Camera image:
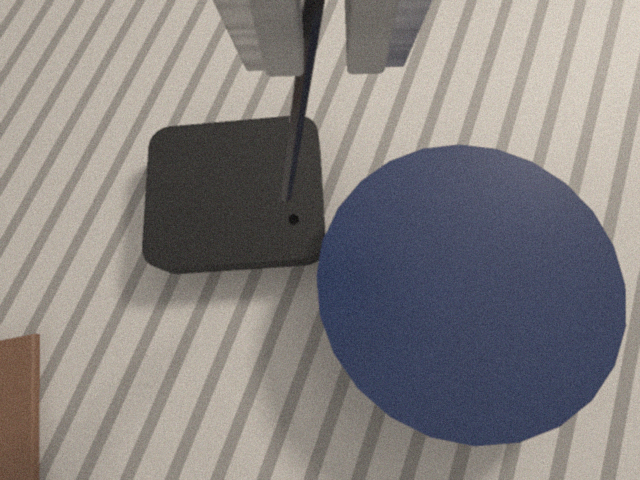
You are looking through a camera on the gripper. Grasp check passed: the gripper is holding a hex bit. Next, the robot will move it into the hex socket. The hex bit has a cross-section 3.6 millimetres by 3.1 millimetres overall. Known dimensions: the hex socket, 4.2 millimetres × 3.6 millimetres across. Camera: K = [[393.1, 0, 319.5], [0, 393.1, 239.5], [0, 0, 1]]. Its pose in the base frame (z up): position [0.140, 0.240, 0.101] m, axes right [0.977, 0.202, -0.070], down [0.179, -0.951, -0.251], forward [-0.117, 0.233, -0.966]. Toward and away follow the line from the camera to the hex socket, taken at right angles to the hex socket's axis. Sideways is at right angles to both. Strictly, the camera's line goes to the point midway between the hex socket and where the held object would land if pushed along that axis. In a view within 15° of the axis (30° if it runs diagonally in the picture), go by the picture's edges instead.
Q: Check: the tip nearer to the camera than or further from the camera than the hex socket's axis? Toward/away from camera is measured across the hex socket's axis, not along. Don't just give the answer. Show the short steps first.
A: Tip at (285, 197), hex socket at (293, 219)
Gap along the axis ≈ 28.8 mm
Pushed straight in, it lands at (298, 226)
Its miss has a component of 8.1 px nearer to the camera
Scale that way ≈ 2.68 px/mm
Offset = 8.1 / 2.68 = 3.0 mm
Answer: Nearer

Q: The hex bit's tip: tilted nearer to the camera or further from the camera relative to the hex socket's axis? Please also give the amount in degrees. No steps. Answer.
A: 5° nearer

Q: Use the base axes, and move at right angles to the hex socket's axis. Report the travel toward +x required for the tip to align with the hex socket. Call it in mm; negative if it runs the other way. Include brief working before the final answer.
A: Move to the right ≈ -0.6 mm, along [0.82, 0.58, 0.00]
Move further from the camera ≈ 3.0 mm, along [-0.58, 0.82, 0.00]
x: -0.6 × 0.82 + 3.0 × -0.58 = -2.2 mm
Answer: -2.2

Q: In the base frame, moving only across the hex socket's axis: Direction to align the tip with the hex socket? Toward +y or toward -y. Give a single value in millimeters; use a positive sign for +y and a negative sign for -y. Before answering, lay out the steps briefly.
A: Move to the right ≈ -0.6 mm, along [0.82, 0.58, 0.00]
Move further from the camera ≈ 3.0 mm, along [-0.58, 0.82, 0.00]
y: -0.6 × 0.58 + 3.0 × 0.82 = 2.1 mm
Answer: 2.1

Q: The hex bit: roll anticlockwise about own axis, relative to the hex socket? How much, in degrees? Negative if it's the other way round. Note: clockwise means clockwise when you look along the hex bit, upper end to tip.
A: -2

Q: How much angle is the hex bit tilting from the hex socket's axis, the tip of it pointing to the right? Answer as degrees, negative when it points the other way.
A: -16

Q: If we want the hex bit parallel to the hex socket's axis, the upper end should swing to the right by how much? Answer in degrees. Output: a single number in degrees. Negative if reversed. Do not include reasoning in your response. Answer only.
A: -16

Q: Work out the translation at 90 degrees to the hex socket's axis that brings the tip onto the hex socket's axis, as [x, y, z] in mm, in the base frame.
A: [-2.2, 2.1, 0.0]

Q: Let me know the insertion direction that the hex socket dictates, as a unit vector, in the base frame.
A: [0.00, 0.00, -1.00]

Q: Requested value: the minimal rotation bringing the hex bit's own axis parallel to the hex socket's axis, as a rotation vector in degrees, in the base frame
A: [14, -10, 0]

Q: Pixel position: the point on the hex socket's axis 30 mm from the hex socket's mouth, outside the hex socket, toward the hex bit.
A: (279, 187)

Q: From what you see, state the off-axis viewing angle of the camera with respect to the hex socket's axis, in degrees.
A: 19

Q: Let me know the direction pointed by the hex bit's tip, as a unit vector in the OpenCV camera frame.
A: [-0.15, 0.43, 0.89]
